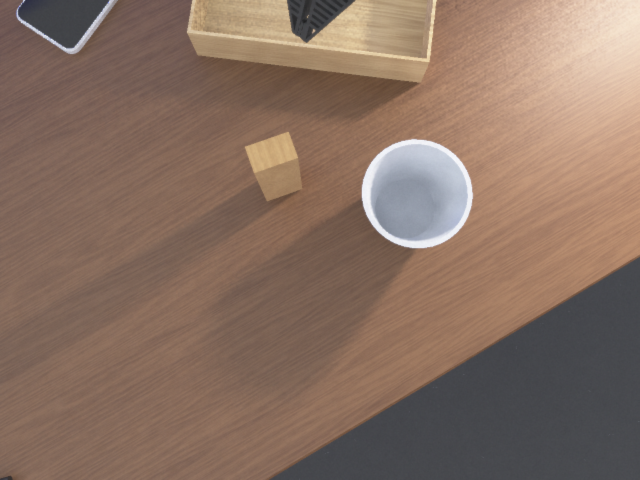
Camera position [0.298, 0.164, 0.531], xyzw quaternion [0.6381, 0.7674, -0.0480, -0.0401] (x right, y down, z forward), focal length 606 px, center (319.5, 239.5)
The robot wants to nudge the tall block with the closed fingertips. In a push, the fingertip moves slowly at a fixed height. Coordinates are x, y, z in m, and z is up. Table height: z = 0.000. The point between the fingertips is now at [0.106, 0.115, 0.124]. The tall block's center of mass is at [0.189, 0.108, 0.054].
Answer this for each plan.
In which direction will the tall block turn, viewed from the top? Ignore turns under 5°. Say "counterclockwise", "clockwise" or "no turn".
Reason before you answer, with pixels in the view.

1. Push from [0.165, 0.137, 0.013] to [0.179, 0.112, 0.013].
Center of mass: [276, 170]
Path: [317, 160] to [286, 171]
Looking along the push, its line passes 0.006 m right of the center of mass.
Pushing on the right turns it counterclockwise.
Answer: counterclockwise
